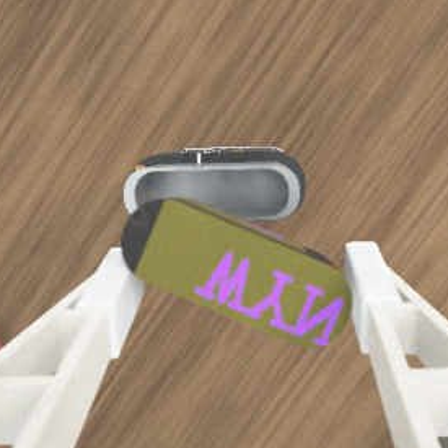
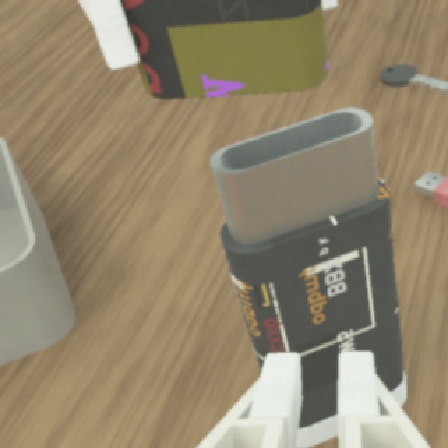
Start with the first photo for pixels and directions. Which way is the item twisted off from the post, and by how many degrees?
Clockwise, 24°

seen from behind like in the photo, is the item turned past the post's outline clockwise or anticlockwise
clockwise

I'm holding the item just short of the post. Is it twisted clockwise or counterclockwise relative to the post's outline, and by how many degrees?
Clockwise, 24 degrees.

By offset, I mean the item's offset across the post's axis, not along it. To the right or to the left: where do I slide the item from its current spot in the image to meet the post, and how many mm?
To the left, 7.7 mm

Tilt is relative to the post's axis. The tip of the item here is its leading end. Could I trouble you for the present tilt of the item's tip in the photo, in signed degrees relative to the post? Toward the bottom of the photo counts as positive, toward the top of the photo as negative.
+4°

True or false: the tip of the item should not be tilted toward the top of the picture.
False

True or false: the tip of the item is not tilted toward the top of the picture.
True

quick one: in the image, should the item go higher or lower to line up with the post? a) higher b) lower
a

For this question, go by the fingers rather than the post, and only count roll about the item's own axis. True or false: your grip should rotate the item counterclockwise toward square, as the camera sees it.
True

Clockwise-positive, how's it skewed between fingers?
+24°
